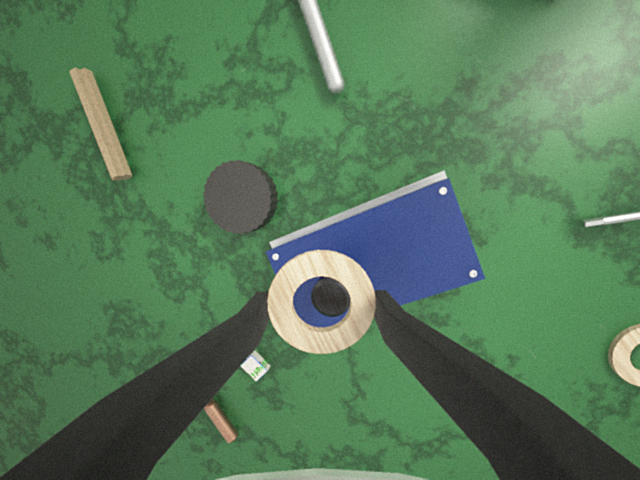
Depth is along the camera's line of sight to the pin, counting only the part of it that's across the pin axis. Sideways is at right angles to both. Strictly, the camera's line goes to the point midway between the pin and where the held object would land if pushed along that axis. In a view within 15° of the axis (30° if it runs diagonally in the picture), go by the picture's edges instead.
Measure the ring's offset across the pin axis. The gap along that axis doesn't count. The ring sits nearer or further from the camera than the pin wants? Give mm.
Nearer, 6.2 mm.
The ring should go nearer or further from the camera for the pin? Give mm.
Further, 6.2 mm.
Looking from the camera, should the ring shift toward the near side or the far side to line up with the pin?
Far side
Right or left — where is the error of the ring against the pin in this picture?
Left
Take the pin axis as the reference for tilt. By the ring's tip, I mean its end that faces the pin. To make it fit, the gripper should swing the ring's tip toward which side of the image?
Right
